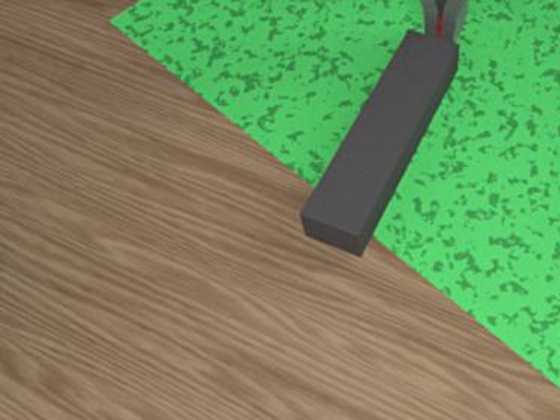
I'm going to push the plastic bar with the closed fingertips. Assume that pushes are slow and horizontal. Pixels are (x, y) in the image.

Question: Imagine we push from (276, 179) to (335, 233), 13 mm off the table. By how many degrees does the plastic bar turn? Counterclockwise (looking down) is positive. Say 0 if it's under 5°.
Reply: 18
